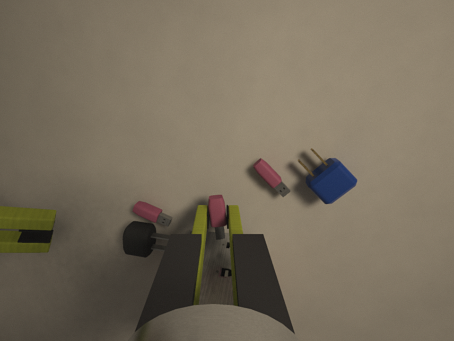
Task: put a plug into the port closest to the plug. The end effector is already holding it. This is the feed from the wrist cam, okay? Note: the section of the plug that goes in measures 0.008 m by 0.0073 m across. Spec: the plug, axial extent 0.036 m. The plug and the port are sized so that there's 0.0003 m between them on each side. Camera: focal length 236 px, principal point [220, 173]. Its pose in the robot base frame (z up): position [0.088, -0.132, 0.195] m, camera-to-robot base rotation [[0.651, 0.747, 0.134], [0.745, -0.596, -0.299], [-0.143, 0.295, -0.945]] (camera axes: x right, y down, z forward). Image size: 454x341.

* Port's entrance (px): [231, 245]
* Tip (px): [220, 237]
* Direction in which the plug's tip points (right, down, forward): [0.11, 0.96, 0.27]
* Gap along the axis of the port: 10.4 mm
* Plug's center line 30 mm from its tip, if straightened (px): [220, 203]
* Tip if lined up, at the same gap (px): [231, 234]
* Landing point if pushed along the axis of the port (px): [220, 247]

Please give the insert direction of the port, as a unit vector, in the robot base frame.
[0.75, -0.66, 0.00]

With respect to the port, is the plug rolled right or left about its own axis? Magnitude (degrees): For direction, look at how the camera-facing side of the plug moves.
Unclear from this view: probably between 27.0° left and 15.0° right. I'd look again from closer, or from another side.

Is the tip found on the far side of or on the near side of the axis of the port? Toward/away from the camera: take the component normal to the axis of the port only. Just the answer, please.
Near side

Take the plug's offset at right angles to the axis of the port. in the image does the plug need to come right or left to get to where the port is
right

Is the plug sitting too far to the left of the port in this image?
Yes

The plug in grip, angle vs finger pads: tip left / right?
Right

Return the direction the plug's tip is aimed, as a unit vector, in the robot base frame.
[0.82, -0.57, 0.01]

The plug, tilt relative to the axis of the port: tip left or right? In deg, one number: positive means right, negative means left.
+6.5

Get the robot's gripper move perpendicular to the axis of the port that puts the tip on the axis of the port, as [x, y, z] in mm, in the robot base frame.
[5.5, 6.3, -4.6]
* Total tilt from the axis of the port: 6.7°
